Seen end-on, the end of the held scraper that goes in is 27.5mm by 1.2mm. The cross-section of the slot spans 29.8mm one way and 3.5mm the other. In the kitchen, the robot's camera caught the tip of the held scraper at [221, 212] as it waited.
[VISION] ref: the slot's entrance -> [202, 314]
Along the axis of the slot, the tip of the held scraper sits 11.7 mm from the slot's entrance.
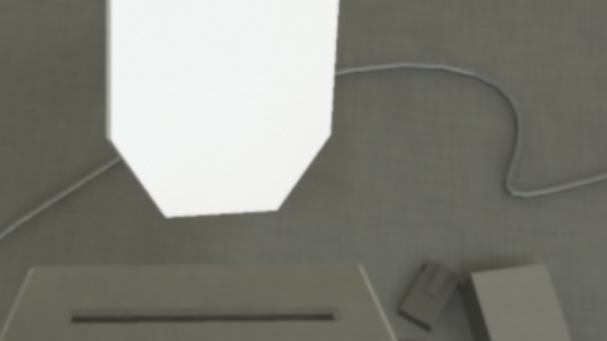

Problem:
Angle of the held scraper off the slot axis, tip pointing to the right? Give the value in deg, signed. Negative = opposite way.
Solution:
-2

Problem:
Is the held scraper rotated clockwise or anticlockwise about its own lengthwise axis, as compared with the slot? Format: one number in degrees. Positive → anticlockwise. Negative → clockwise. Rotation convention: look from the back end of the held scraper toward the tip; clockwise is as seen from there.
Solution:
32

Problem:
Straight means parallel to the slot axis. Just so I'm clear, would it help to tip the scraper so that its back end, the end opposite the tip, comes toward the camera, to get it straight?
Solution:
Yes

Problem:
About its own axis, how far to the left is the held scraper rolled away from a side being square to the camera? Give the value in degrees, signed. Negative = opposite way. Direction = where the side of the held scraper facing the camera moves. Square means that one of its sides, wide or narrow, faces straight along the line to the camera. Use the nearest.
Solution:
-34

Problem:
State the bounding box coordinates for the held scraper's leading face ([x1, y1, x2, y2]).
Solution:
[163, 208, 276, 216]

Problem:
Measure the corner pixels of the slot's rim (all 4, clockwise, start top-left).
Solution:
[71, 311], [333, 308], [336, 318], [68, 321]

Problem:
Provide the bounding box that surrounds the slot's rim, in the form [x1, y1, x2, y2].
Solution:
[68, 308, 336, 321]

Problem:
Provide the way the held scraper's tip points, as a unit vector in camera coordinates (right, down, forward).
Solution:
[-0.02, 0.95, 0.32]

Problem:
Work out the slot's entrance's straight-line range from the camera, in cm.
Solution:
12.8 cm

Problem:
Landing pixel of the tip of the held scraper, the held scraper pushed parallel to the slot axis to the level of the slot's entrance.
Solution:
[221, 314]

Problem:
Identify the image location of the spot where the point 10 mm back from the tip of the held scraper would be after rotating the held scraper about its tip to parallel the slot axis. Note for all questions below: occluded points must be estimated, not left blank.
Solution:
[221, 117]

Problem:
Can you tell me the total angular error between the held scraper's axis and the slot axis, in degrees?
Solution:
6
